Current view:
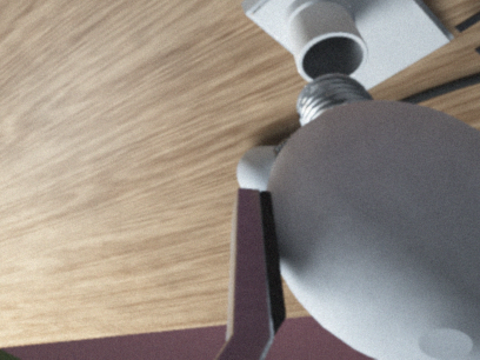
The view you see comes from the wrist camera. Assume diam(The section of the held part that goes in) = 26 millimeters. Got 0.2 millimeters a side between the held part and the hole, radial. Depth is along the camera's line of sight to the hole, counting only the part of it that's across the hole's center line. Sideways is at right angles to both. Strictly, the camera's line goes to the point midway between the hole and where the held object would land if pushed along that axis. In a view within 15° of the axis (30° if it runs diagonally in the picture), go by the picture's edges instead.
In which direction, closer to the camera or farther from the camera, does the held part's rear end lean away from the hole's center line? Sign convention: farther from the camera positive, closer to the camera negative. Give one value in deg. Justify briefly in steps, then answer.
If it were straight, the held part would be seen about 46° from end-on
It's seen about 29° from end-on
Its rear end leans 46 - 29 = 17° closer to the camera, so its leading end points farther from the camera
=> -17
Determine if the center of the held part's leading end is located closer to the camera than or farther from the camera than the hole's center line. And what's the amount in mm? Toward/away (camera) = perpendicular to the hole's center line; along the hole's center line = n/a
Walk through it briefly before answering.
Leading end at (331, 103), hole at (332, 60)
Gap along the axis ≈ 32.1 mm
Pushed straight in, it lands at (314, 53)
Its miss has a component of 12.2 px closer to the camera
Scale that way ≈ 1.72 px/mm
Offset = 12.2 / 1.72 = 7.1 mm
=> Closer, 7.1 mm
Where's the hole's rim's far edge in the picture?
(339, 80)
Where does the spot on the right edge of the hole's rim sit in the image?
(363, 49)
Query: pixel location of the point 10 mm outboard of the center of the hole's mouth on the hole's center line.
(337, 74)
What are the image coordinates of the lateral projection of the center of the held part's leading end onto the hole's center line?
(352, 110)
